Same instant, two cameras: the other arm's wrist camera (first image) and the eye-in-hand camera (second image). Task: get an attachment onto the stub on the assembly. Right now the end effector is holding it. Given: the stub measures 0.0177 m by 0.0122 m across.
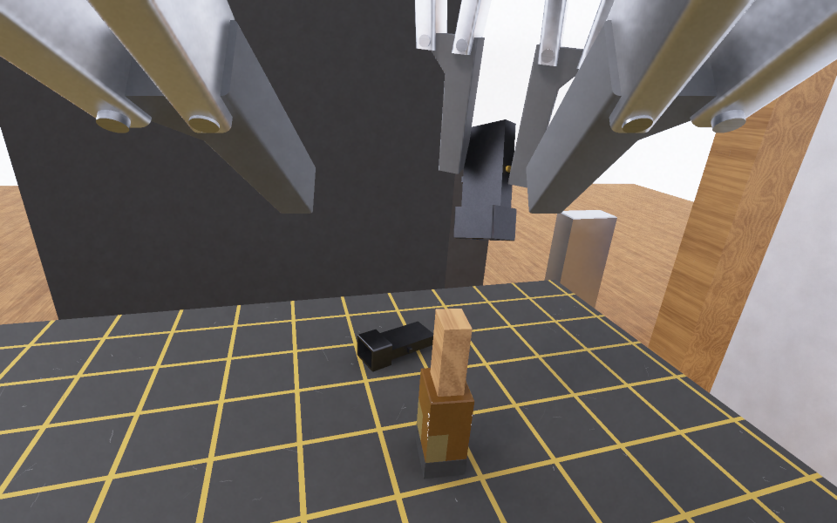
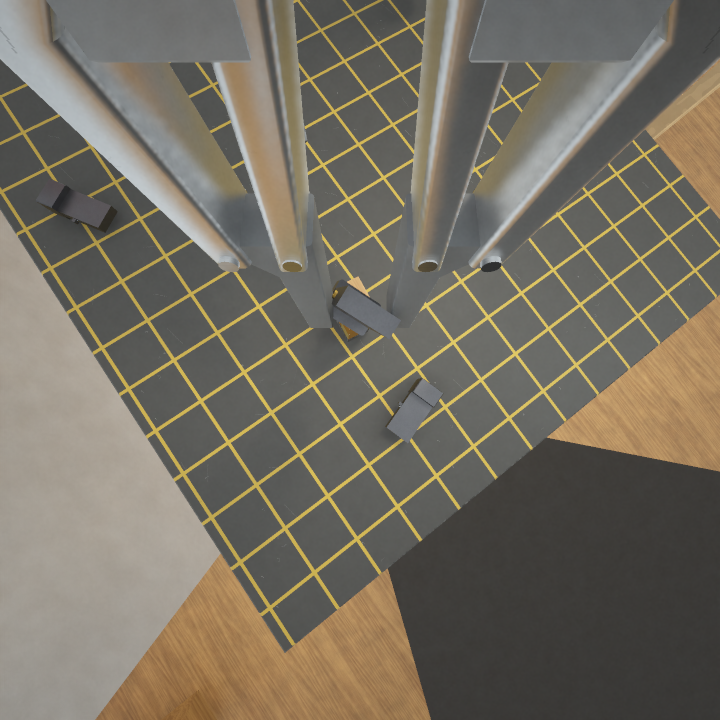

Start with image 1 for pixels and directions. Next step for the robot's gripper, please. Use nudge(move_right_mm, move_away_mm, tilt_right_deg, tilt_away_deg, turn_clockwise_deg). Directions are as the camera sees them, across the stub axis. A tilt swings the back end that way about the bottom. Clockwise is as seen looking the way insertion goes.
nudge(-9.4, -18.2, 3, -20, 32)

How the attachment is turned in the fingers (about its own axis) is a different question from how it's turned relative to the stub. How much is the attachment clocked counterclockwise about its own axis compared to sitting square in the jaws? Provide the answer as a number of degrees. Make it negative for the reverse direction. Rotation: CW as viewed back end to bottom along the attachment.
-32.4
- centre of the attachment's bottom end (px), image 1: [483, 239]
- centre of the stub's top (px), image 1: [453, 318]
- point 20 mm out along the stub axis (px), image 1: [457, 277]
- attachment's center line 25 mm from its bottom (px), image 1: [486, 183]
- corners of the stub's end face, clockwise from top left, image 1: [435, 309], [461, 308], [472, 328], [444, 329]
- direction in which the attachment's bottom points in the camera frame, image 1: [-0.05, 1.00, 0.03]
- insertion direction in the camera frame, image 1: [-0.06, 0.92, 0.38]
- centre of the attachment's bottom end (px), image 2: [347, 307]
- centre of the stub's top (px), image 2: [356, 292]
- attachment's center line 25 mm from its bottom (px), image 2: [356, 309]
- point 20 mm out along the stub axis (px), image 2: [358, 279]
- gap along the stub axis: 32 mm
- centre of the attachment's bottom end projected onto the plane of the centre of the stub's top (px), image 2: [346, 322]
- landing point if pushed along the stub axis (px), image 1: [475, 302]
